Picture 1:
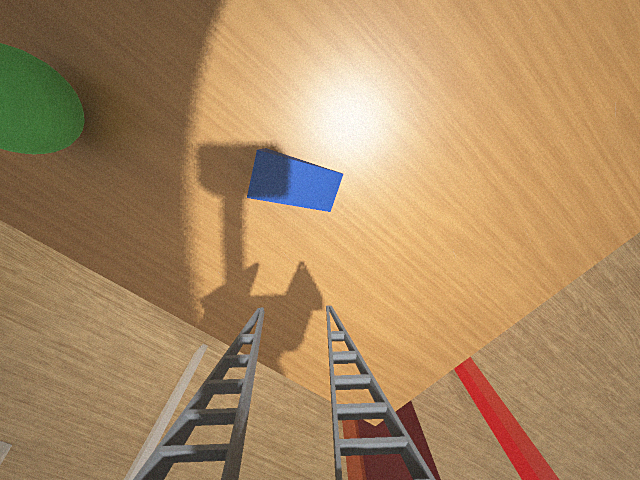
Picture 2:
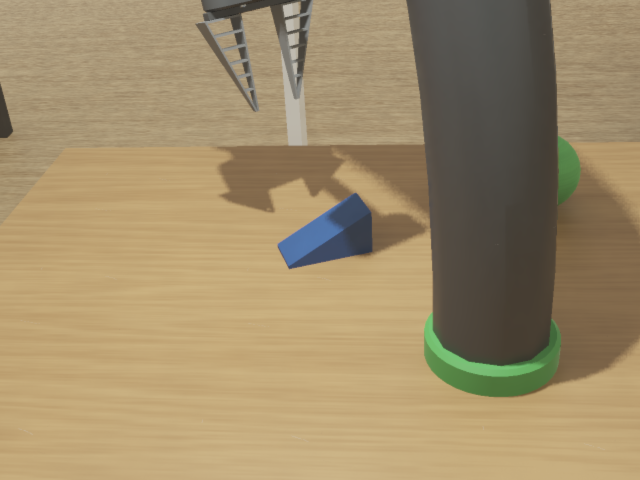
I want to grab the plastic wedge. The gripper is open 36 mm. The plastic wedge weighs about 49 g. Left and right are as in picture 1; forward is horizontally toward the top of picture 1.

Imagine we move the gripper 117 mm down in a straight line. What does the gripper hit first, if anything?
The table
